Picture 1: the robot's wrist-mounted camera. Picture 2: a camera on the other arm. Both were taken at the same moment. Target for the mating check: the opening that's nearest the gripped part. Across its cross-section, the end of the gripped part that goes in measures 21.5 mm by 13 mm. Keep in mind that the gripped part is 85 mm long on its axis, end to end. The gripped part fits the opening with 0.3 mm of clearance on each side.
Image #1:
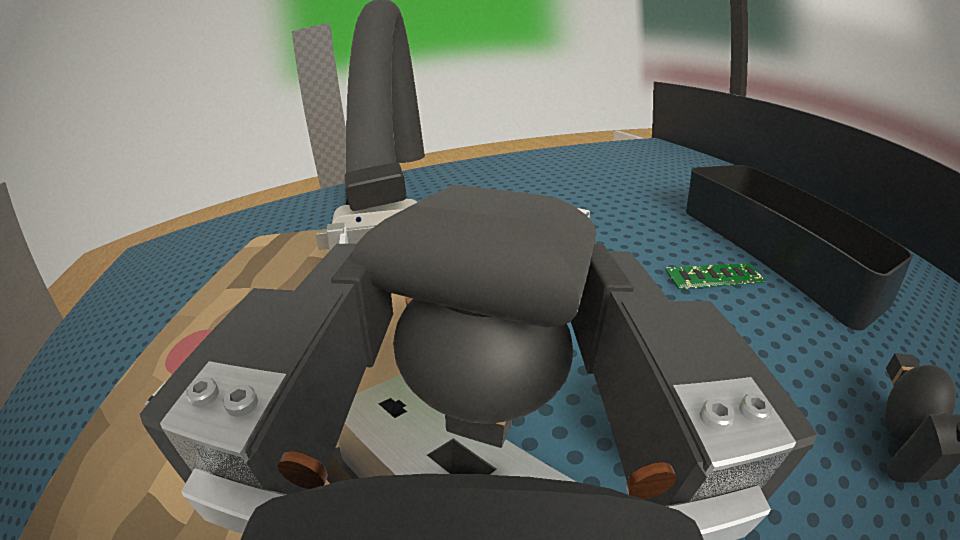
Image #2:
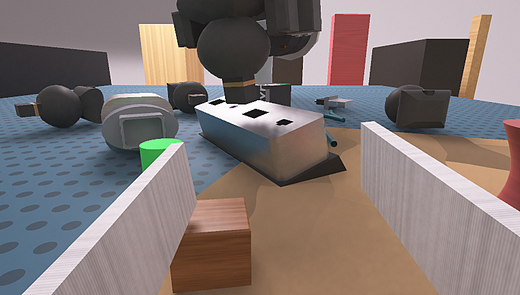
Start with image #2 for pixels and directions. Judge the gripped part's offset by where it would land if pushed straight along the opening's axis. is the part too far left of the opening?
yes

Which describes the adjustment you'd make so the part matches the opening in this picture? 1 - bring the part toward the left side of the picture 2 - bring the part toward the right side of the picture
2

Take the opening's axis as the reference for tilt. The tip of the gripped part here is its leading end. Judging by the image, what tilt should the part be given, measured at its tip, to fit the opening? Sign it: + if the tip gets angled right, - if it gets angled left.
6°

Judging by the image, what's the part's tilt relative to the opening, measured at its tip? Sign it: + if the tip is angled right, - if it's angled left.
-6°

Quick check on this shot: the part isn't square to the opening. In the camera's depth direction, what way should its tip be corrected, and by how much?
Away from the camera, 4°

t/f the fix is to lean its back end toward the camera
true

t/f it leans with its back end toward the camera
false

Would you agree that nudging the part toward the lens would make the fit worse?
Yes

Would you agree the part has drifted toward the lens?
Yes
